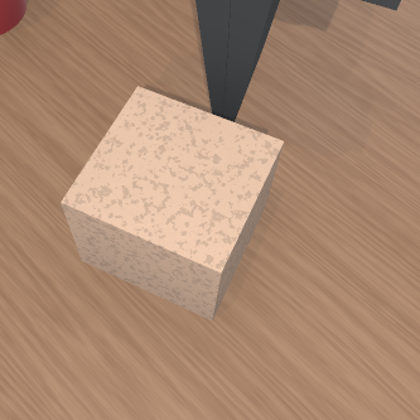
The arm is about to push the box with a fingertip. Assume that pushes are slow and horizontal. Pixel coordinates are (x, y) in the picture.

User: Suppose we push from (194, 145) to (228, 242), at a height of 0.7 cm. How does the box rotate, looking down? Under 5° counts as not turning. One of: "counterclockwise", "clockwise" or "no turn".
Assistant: clockwise
